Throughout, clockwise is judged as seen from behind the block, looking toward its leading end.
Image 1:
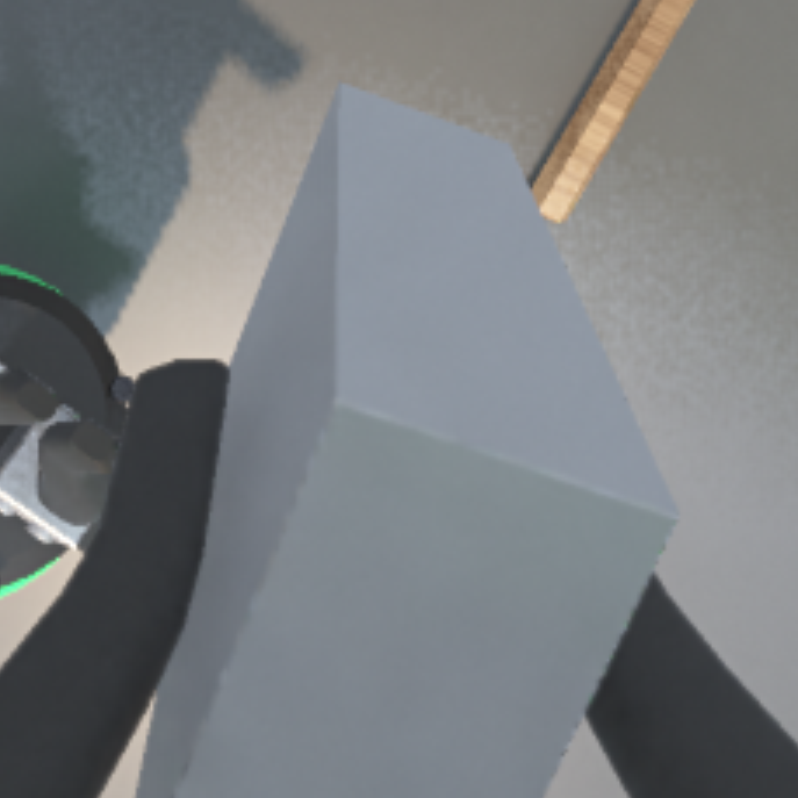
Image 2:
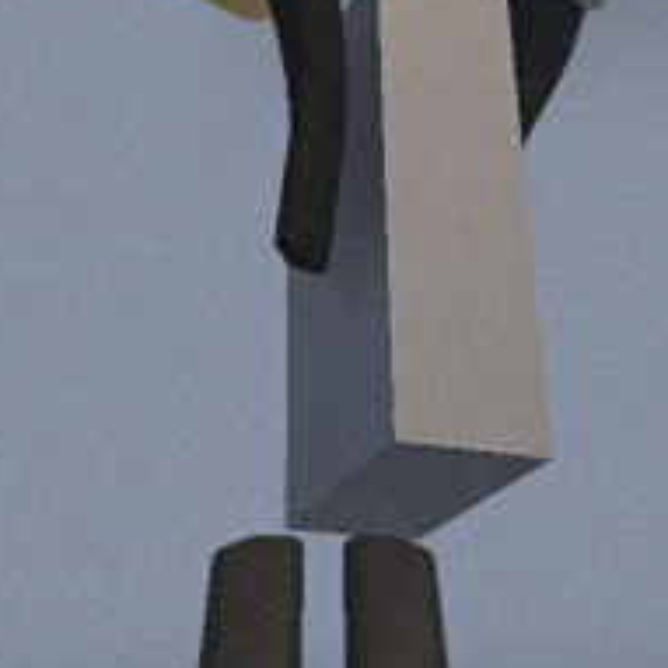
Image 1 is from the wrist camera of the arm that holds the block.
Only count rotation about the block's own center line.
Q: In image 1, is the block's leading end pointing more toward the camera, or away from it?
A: away

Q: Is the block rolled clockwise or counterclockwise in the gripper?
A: clockwise

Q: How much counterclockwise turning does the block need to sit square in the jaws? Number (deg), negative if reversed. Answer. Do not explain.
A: 21
